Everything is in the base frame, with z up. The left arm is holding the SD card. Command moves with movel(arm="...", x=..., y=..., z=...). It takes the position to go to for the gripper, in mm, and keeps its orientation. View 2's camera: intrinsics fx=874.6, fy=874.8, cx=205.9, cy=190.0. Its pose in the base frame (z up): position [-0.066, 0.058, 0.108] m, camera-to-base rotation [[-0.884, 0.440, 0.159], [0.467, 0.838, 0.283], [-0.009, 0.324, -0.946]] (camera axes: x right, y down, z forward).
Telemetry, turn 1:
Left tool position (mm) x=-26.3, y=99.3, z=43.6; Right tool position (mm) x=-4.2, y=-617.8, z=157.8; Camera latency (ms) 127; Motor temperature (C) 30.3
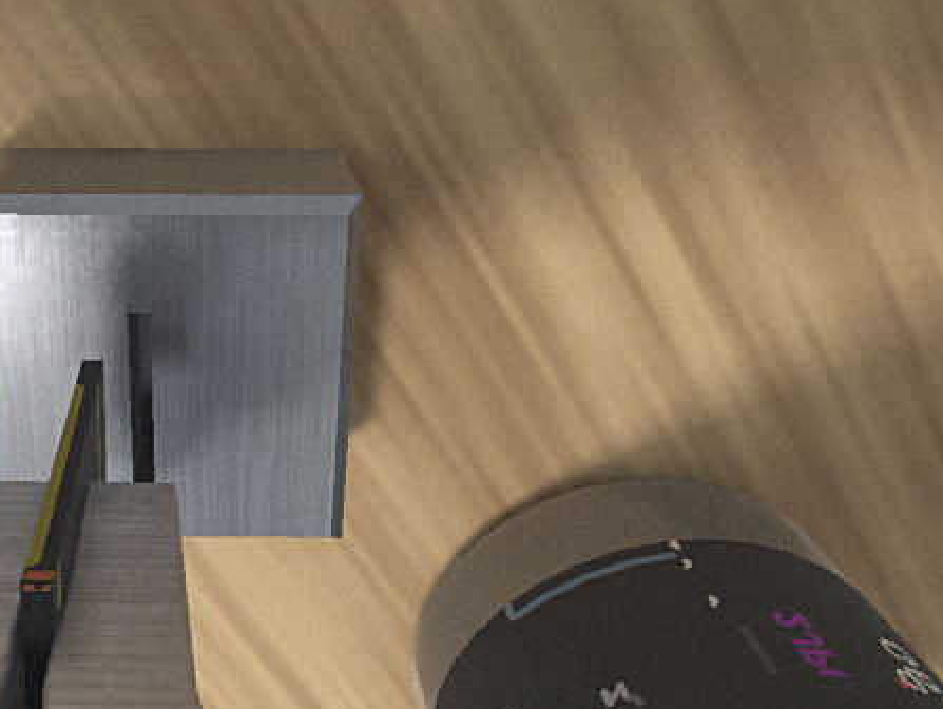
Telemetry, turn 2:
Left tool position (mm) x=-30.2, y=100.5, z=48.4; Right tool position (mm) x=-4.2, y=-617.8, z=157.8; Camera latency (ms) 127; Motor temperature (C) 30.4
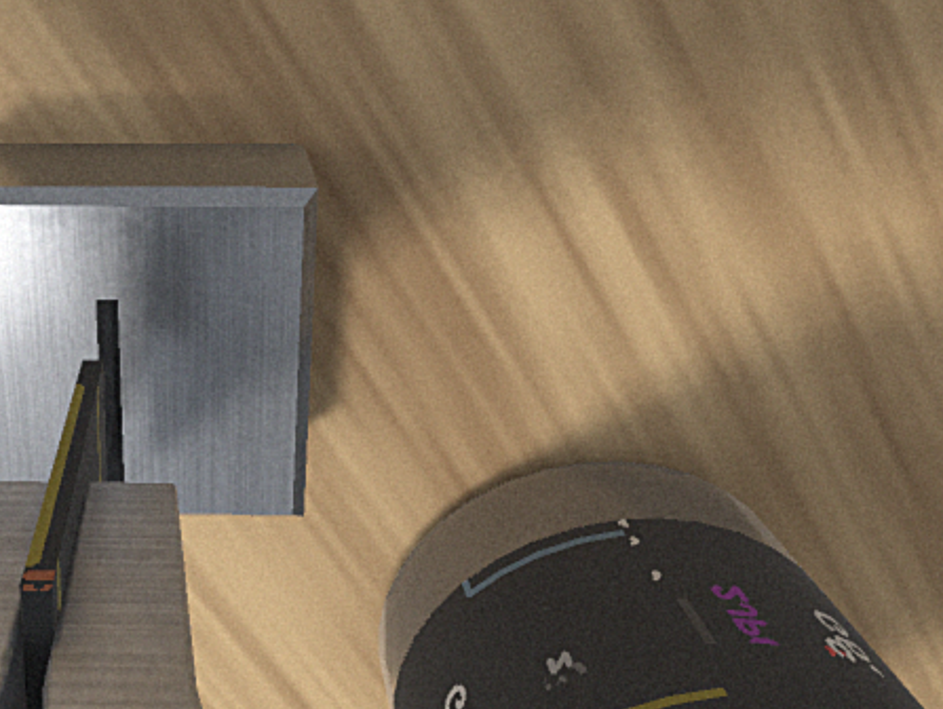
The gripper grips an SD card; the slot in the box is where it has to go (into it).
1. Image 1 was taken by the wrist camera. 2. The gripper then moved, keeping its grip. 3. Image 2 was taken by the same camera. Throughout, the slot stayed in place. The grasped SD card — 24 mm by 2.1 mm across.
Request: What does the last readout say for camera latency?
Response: 127 ms
